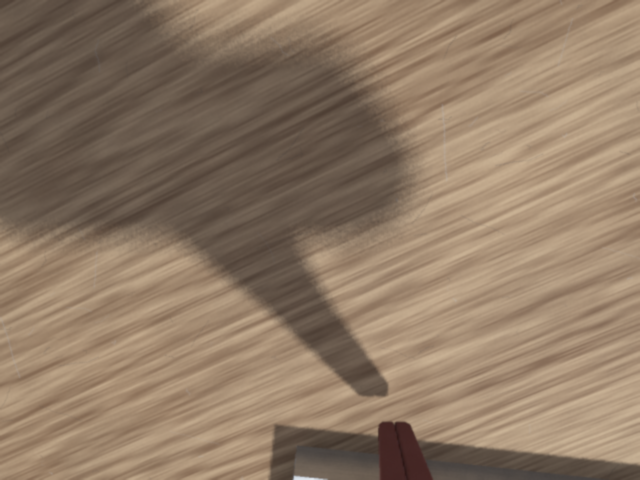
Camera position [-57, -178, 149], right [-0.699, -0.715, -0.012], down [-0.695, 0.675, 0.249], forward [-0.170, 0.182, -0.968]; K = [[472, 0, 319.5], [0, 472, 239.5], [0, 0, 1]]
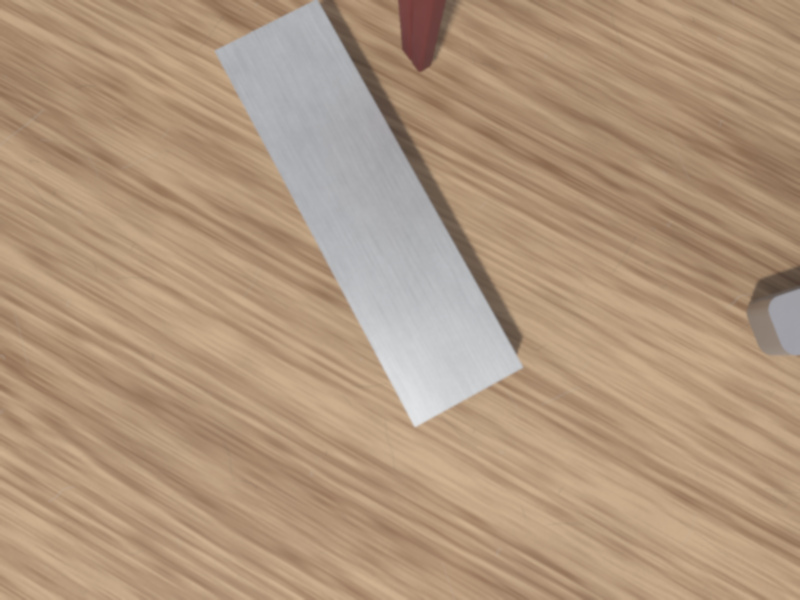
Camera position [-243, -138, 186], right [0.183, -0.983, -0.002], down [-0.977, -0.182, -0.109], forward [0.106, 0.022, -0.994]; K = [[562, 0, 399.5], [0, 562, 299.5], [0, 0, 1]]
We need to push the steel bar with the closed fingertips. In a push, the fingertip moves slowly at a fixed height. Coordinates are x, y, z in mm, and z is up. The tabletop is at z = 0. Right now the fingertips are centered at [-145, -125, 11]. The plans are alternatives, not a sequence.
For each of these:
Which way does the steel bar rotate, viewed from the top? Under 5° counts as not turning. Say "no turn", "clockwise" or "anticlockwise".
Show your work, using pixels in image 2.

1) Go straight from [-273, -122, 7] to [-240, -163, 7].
Center of mass: [365, 210]
Path: [332, 449] to [480, 368]
Looking along the push, its line passes 62 mm right of the center of mass.
Pushing on the right turns it counterclockwise.
Answer: anticlockwise

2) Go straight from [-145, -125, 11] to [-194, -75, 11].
Center of mass: [365, 210]
Path: [416, 58] to [237, 176]
Looking along the push, its line passes 32 mm right of the center of mass.
Pushing on the right turns it counterclockwise.
Answer: anticlockwise

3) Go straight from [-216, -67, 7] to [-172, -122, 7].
Center of mass: [365, 210]
Path: [200, 240] to [392, 141]
Looking along the push, its line passes 17 mm left of the center of mass.
Pushing on the left turns it clockwise.
Answer: clockwise

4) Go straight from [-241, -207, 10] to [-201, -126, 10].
Center of mass: [365, 210]
Path: [622, 395] to [389, 224]
The line of the push goes through the center of mass.
The fingertip meets that side 65° from head-on, so it slides along it, and the force ends up left of the center of mass.
That turns it clockwise.
Answer: clockwise

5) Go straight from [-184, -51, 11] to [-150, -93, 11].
Center of mass: [365, 210]
Path: [172, 132] to [319, 57]
Looking along the push, its line passes 52 mm left of the center of mass.
Pushing on the left turns it clockwise.
Answer: clockwise

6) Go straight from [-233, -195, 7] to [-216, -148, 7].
Center of mass: [365, 210]
Path: [585, 363] to [447, 286]
Looking along the push, its line passes 8 mm left of the center of mass.
Pushing on the left turns it clockwise.
Answer: clockwise

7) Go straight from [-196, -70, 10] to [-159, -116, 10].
Center of mass: [365, 210]
Path: [219, 179] to [382, 95]
Looking along the push, its line passes 31 mm left of the center of mass.
Pushing on the left turns it clockwise.
Answer: clockwise

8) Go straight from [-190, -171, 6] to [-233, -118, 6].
Center of mass: [365, 210]
Path: [531, 221] to [346, 321]
Looking along the push, its line passes 29 mm left of the center of mass.
Pushing on the left turns it clockwise.
Answer: clockwise
